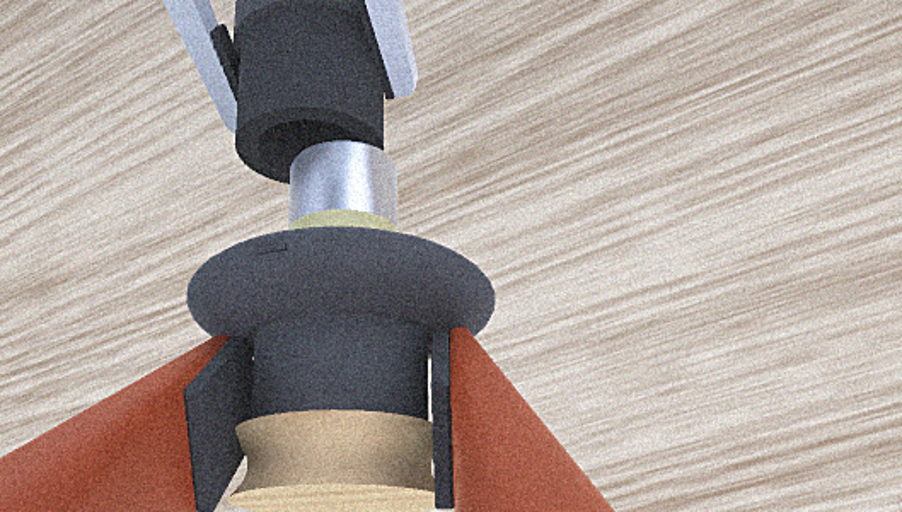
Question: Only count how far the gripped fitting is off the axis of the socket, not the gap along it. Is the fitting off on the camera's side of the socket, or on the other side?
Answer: the camera's side
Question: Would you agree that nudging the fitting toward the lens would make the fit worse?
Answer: Yes
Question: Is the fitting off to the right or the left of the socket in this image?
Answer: The right
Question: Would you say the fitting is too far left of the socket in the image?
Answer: No
